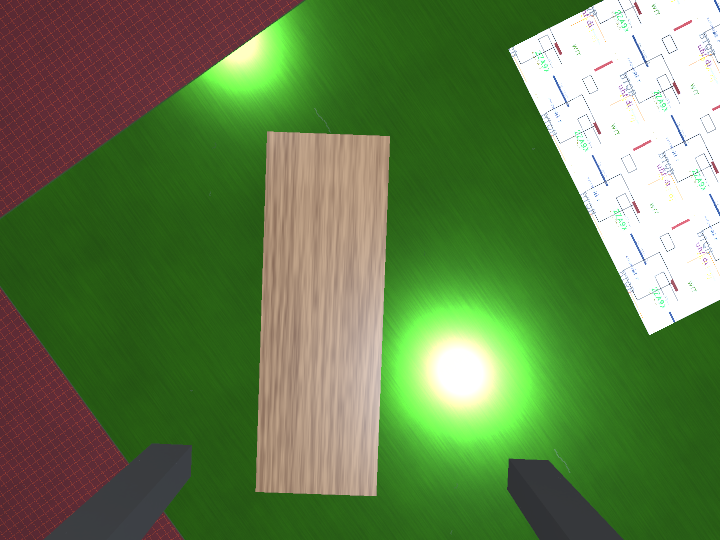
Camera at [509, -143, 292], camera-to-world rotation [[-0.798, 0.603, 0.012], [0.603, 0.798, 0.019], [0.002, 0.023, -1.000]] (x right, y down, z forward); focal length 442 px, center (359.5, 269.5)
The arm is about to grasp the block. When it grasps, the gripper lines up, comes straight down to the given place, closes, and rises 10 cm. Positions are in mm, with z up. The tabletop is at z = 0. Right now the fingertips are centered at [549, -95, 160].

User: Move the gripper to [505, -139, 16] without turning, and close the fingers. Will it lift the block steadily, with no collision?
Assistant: No.

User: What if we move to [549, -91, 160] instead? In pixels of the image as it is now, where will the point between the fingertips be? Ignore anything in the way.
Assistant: [357, 476]

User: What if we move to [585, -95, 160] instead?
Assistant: [254, 538]
